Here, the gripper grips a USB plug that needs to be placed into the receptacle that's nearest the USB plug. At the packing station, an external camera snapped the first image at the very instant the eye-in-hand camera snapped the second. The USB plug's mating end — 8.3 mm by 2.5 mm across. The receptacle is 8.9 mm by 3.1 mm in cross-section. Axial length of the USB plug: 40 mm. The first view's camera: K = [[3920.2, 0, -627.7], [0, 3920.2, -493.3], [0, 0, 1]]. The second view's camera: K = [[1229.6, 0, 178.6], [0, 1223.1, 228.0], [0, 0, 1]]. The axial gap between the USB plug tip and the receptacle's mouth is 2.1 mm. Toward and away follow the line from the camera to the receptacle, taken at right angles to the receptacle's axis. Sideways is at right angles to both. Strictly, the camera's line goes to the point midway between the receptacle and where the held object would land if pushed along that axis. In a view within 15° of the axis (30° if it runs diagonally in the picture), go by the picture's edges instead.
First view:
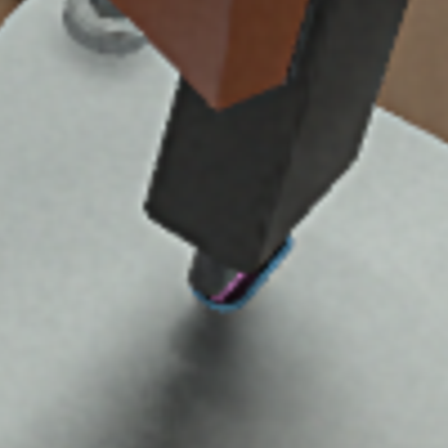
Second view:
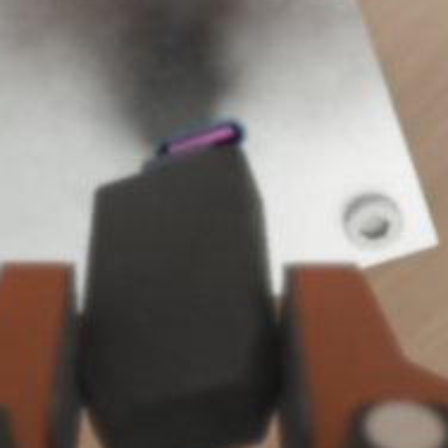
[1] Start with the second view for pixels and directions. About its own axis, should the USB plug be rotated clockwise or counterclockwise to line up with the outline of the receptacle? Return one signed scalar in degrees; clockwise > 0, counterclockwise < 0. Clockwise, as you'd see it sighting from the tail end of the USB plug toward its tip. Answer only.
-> -1.7

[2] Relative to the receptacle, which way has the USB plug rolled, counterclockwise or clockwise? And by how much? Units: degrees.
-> Clockwise, 1.7°

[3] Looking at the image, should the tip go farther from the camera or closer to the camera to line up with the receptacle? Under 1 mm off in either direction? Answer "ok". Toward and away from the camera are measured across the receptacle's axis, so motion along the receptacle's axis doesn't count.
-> ok

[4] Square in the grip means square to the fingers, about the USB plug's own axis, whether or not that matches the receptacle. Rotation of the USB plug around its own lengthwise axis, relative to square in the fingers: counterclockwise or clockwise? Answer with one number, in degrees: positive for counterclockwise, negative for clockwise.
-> 19.6

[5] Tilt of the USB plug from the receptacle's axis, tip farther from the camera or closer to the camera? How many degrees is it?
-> Closer, 1.3°

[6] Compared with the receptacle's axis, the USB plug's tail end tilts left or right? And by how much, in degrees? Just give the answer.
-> Left, 0.2°

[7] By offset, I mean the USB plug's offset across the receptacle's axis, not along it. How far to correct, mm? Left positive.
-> -2.2 mm

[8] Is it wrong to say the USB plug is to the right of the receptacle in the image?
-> Yes
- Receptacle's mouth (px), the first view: (241, 262)
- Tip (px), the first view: (228, 258)
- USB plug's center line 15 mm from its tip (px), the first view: (276, 99)
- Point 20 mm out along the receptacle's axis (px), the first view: (302, 45)
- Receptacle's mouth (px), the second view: (200, 144)
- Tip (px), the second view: (179, 160)
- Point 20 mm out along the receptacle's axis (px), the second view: (205, 252)
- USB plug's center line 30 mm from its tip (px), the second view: (179, 349)
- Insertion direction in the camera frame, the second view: [0.00, -0.53, 0.85]
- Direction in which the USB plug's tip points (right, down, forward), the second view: [0.00, -0.55, 0.84]
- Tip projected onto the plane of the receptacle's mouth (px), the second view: (179, 150)
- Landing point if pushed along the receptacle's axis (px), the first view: (222, 280)
